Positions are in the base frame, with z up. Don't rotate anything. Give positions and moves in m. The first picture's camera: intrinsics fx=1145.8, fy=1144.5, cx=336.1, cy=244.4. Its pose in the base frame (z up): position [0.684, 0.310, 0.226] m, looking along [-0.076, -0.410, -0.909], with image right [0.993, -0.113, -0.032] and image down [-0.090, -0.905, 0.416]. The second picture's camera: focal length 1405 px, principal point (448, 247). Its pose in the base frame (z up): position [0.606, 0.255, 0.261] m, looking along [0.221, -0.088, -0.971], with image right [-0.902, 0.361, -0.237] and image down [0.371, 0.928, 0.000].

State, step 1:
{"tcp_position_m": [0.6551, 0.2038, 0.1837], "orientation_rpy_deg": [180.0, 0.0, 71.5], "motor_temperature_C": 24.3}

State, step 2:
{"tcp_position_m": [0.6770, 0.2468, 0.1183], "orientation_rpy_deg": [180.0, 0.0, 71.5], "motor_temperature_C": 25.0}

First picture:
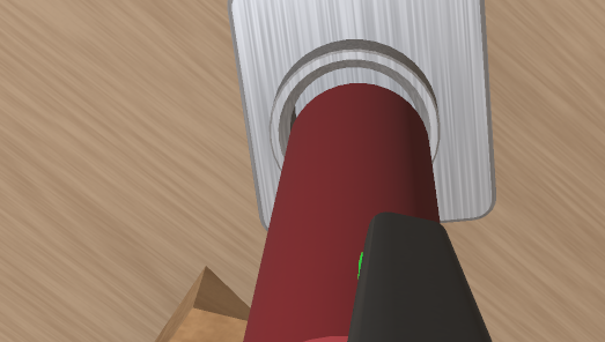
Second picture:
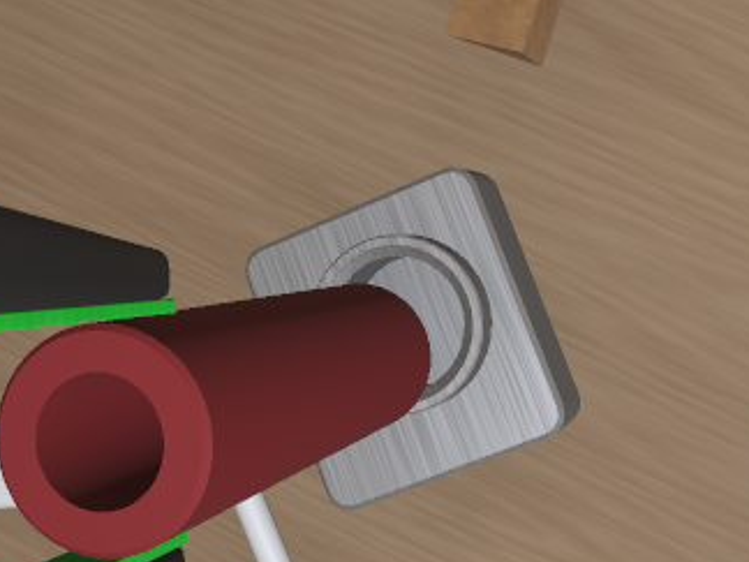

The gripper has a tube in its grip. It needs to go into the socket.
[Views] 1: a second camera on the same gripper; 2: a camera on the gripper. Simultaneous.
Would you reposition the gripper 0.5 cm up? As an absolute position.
[0.6770, 0.2468, 0.1233]
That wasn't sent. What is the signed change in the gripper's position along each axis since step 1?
[0.0219, 0.0430, -0.0654]
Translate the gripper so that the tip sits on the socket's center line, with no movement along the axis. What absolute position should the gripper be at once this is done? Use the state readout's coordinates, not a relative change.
[0.6755, 0.2431, 0.1183]
